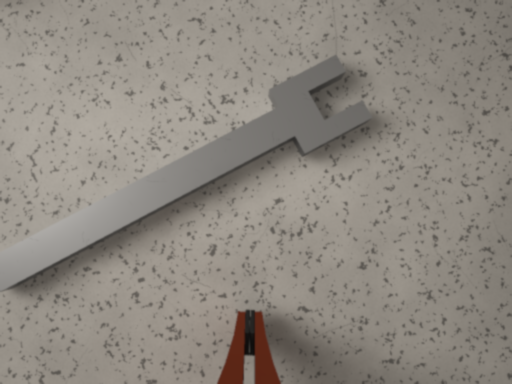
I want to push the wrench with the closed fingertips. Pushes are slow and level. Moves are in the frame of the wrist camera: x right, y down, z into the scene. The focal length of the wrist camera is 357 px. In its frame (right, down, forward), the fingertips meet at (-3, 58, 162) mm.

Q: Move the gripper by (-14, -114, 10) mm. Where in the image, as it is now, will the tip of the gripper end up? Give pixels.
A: (220, 76)

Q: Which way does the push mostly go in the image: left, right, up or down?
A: up

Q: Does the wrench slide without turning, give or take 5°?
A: No.
